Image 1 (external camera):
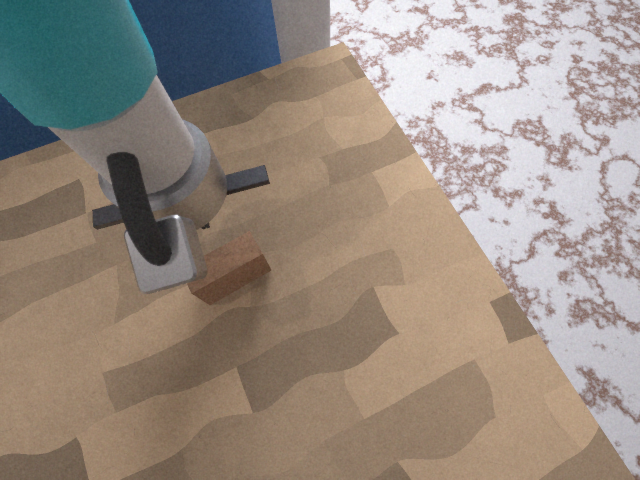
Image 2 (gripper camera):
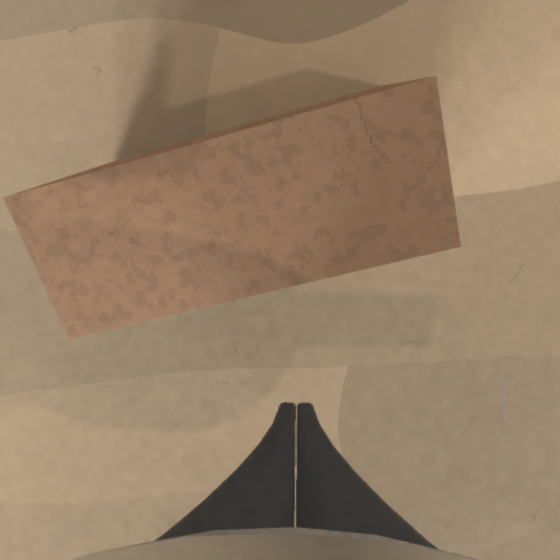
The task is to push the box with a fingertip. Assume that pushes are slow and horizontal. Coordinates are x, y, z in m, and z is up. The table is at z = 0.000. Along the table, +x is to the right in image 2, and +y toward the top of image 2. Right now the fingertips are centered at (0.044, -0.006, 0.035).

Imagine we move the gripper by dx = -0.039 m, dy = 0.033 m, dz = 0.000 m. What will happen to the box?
It slides, and turns clockwise by about 25° (seen from above).
